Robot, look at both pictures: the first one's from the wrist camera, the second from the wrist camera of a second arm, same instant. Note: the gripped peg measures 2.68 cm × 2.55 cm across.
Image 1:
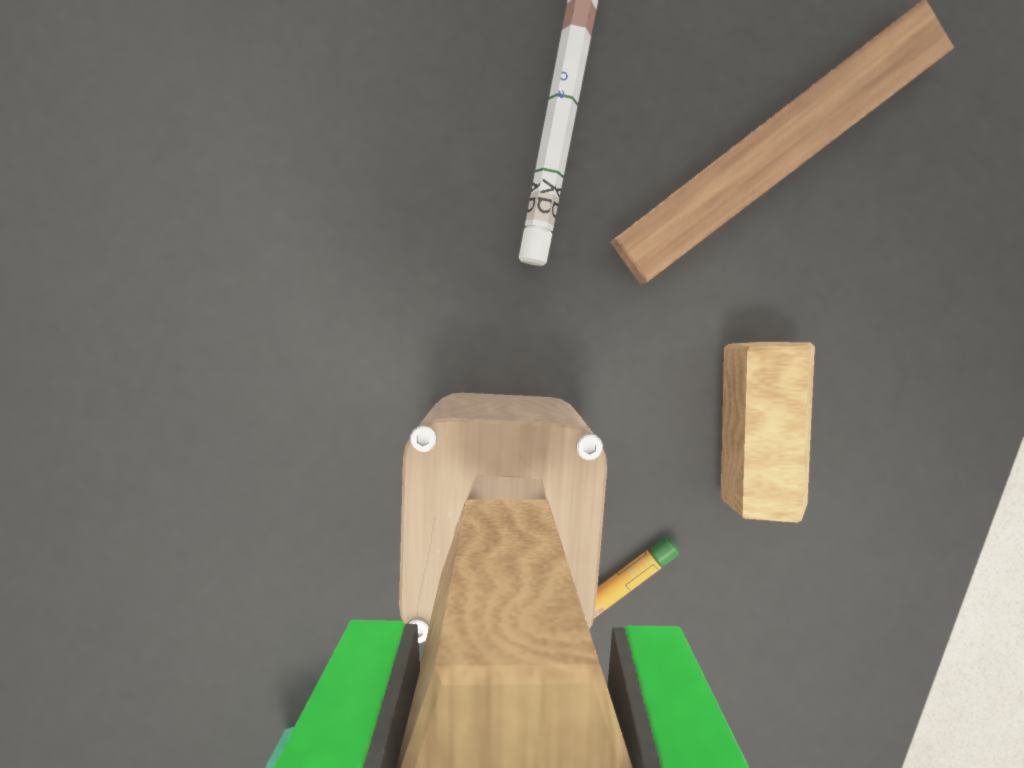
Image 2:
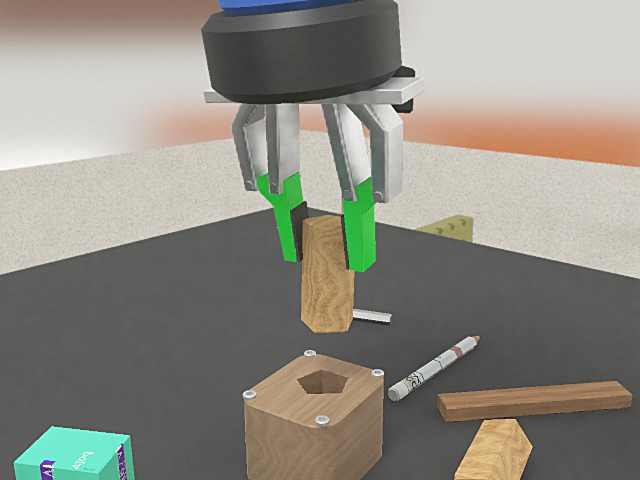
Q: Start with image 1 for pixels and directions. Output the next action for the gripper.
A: Turn the gripped peg 3 degrees clockwise, as seen from its tail end. Shift the gripped peg 5.5 mm further from the camera. Then slide it straight in.
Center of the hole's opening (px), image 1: (506, 519)
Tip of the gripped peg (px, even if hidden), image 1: (506, 551)
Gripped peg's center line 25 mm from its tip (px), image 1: (509, 617)
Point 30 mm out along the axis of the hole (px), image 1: (507, 575)
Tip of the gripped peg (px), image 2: (327, 324)
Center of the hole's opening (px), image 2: (323, 381)
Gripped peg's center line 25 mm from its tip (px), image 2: (329, 278)
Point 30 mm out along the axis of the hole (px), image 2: (322, 328)
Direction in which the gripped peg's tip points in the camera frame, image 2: [-0.02, 0.96, 0.26]
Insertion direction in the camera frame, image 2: [0.01, 0.96, 0.29]
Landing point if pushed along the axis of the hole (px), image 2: (328, 377)
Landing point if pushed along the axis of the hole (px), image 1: (505, 499)
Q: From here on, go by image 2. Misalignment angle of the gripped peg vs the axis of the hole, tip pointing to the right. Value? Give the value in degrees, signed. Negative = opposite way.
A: -2
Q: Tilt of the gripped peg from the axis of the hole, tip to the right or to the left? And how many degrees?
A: 2 degrees left
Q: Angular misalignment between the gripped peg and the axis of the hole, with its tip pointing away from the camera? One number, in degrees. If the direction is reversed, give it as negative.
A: -1
